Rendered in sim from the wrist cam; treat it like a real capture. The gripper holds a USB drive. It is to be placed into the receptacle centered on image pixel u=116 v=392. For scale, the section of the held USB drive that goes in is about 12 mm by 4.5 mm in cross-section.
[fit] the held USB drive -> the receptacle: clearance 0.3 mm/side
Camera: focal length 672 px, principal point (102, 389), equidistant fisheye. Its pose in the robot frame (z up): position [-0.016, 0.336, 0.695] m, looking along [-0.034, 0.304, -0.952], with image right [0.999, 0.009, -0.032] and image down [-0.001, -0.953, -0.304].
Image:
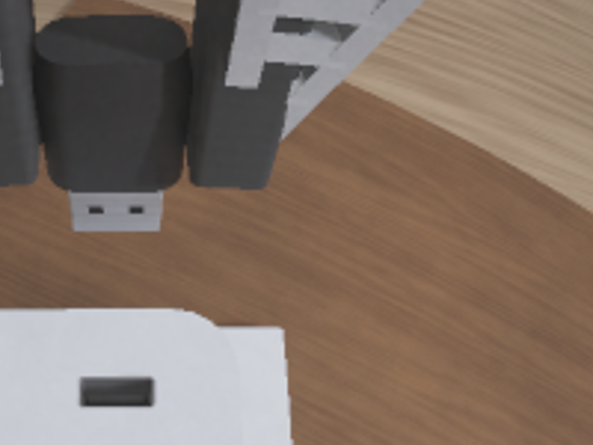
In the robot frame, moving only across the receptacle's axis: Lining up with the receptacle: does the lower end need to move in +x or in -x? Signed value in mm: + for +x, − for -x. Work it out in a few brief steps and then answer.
Move right ≈ -0.8 mm, along [1.00, 0.03, 0.00]
Move away from the camera ≈ -15.8 mm, along [-0.03, 1.00, 0.00]
x: -0.8 × 1.0 + -15.8 × -0.03 = -0.3 mm
Answer: -0.3
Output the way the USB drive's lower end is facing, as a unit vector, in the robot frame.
[0.00, 0.00, -1.00]
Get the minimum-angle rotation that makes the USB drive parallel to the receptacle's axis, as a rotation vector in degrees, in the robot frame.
[0, 0, 0]
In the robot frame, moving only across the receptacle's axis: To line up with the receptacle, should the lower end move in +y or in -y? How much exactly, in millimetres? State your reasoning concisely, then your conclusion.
Move right ≈ -0.8 mm, along [1.00, 0.03, 0.00]
Move away from the camera ≈ -15.8 mm, along [-0.03, 1.00, 0.00]
y: -0.8 × 0.03 + -15.8 × 1.0 = -15.8 mm
Answer: -y, 15.8 mm
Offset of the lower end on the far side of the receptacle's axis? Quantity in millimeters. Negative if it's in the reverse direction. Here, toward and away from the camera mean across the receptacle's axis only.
15.8
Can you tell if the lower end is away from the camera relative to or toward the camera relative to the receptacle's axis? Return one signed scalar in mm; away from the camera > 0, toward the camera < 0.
15.8
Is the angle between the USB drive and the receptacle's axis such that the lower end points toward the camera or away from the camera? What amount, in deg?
0°
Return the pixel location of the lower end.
(116, 218)
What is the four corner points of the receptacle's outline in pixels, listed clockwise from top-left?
(80, 378), (152, 378), (153, 406), (80, 406)
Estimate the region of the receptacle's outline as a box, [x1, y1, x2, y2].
[80, 378, 153, 406]
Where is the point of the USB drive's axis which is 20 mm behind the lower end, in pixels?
(114, 126)
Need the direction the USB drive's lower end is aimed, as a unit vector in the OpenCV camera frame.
[0.03, 0.30, 0.95]
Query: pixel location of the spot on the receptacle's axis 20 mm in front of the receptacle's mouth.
(115, 350)
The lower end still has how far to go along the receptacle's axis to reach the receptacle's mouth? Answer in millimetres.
30.7 mm
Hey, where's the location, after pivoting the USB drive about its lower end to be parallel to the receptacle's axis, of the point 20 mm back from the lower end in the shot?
(114, 126)
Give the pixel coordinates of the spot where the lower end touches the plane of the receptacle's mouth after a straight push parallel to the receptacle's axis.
(118, 308)
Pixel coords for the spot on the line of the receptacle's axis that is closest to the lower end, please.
(113, 321)
